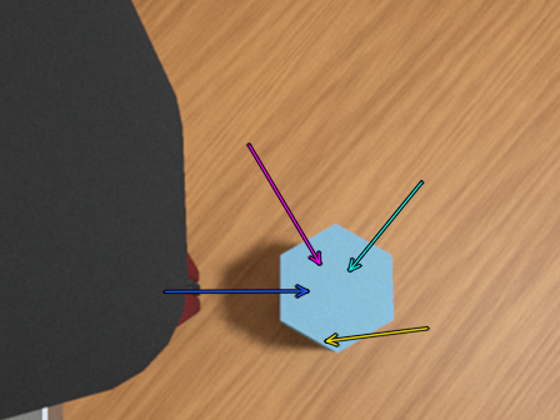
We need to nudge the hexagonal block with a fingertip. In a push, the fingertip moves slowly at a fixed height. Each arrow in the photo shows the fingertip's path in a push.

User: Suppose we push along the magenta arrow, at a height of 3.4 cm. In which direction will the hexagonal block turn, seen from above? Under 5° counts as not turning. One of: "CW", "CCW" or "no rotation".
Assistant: no rotation
